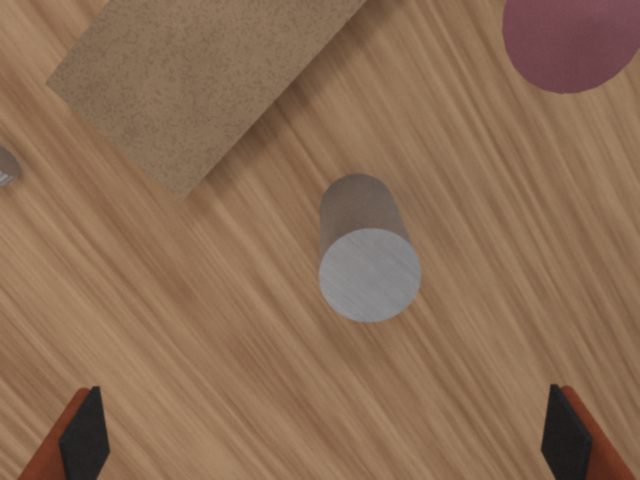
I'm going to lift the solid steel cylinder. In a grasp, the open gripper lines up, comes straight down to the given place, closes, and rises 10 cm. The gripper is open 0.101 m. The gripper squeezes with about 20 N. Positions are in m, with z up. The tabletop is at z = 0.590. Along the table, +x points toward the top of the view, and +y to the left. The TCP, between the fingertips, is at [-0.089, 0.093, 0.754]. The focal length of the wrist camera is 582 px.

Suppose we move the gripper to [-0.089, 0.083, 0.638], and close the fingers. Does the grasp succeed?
Yes.

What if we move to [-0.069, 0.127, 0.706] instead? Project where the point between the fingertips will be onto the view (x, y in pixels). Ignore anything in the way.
[209, 261]
